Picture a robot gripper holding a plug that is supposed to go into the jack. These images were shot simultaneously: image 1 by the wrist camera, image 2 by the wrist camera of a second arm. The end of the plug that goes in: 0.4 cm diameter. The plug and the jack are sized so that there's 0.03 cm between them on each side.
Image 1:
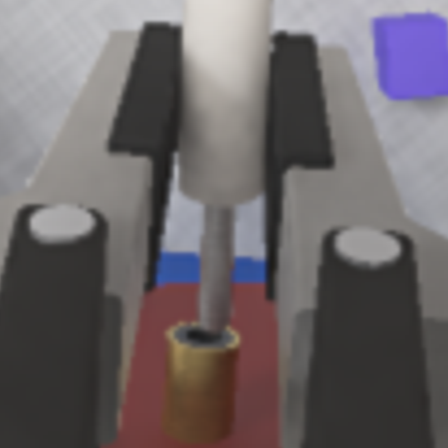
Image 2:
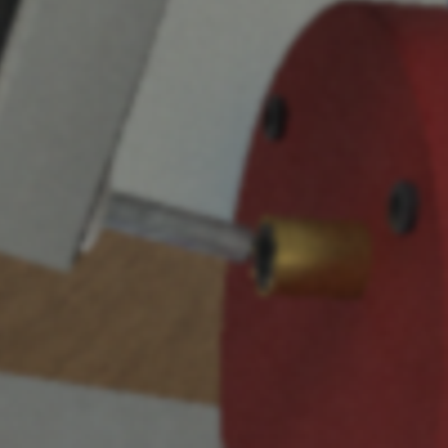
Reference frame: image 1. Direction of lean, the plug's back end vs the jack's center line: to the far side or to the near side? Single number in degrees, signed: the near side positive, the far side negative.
12
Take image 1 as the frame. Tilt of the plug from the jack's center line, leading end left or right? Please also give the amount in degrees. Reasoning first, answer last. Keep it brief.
Leading end at [214, 327]
30 mm back along its center line: [224, 88]
If it were straight, that would be at [232, 75]
The difference has a component of 7.0 px left
At about 8.58 px/mm, that's 7.0 / 8.58 = 0.8 mm
Its back end leans asin(0.8 / 30) = 2° that way, so its leading end points right
So: right, 2°
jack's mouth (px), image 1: [203, 336]
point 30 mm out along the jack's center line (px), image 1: [221, 86]
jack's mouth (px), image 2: [264, 255]
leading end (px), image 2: [249, 246]
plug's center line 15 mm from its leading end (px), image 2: [121, 211]
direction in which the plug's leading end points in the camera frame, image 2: [0.89, 0.19, 0.41]
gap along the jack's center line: 1.5 mm
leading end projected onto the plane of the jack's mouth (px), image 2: [262, 247]
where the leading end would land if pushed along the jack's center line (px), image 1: [213, 339]
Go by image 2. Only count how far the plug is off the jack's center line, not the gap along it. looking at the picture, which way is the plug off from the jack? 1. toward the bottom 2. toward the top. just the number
2
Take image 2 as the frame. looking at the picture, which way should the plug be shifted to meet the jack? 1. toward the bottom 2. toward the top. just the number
1
